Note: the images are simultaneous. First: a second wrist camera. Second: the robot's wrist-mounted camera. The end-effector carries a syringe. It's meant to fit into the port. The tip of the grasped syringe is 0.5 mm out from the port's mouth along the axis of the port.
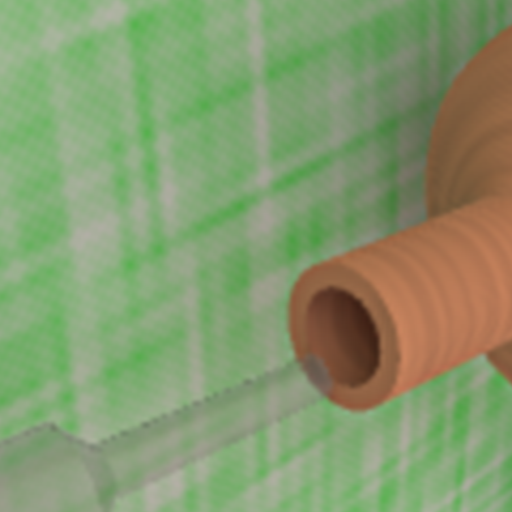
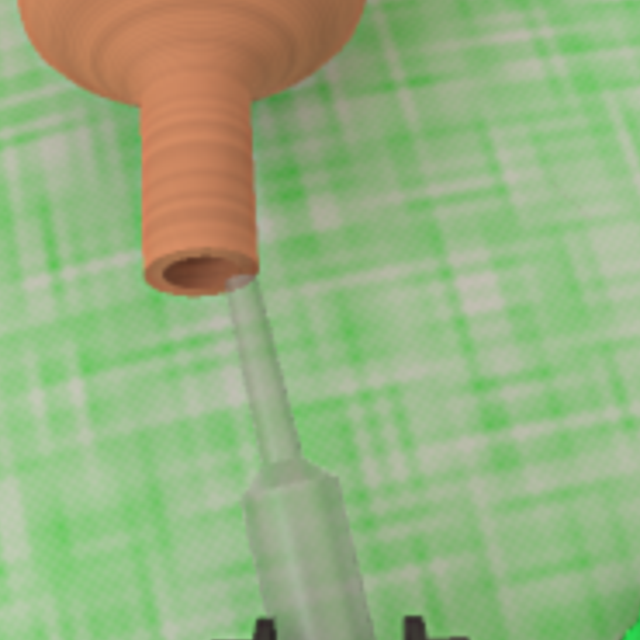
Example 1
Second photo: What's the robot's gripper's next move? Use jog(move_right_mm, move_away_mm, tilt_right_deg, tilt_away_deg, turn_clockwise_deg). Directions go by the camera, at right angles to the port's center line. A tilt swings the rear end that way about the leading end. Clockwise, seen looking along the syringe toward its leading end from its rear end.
jog(-4.4, -1.3, -10, -8, 0)
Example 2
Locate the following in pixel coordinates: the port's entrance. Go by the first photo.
(342,337)
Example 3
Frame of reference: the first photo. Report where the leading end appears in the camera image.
(318,375)
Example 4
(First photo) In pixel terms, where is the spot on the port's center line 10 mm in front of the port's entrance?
(258,373)
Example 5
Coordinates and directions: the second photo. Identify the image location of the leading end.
(240,279)
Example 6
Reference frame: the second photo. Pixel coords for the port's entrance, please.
(201,273)
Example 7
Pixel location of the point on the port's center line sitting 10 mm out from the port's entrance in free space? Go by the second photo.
(204,354)
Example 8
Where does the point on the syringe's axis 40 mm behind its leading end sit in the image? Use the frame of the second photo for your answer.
(319,623)
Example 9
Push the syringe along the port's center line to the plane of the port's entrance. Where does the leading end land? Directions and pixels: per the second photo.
(240,275)
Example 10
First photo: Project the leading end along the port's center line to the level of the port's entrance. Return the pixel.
(322,373)
